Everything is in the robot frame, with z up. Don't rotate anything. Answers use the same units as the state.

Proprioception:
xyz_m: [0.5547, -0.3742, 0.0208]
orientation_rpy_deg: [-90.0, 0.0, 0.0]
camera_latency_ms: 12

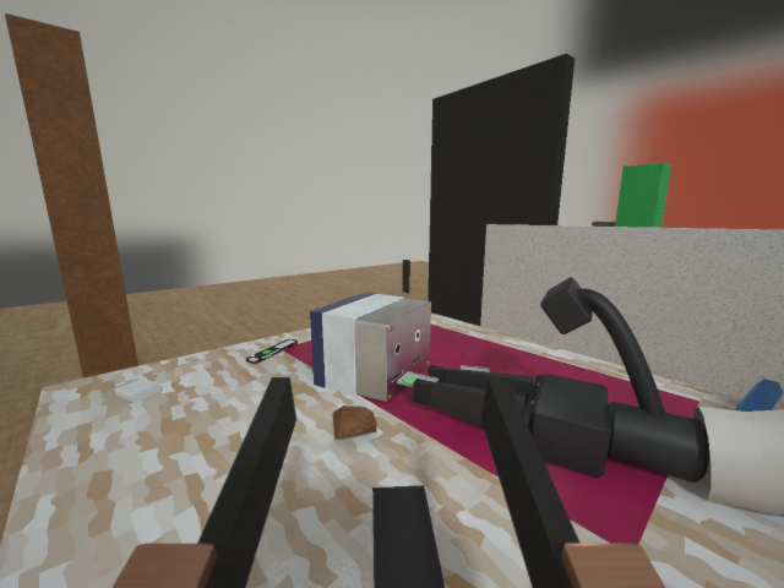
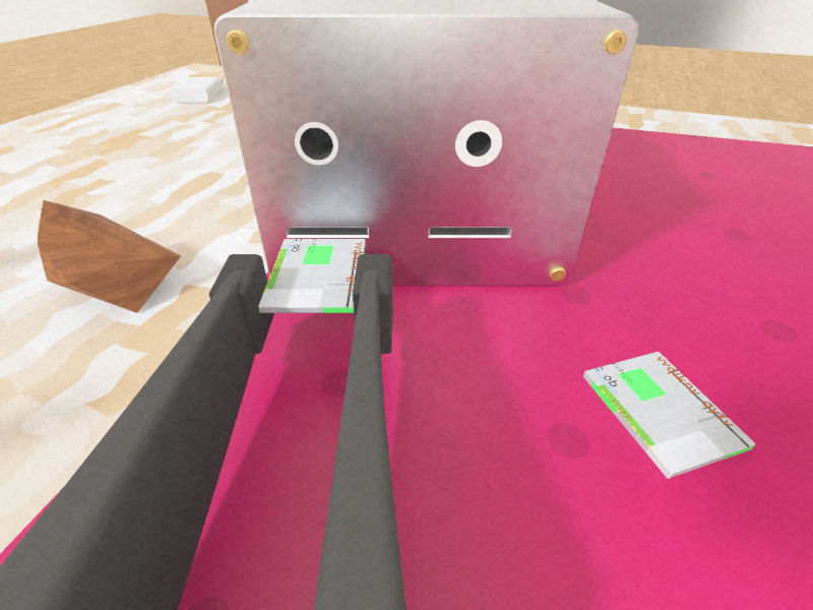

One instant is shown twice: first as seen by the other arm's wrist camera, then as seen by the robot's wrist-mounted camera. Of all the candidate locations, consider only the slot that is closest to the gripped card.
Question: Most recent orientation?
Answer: [-90.0, 0.0, 0.0]
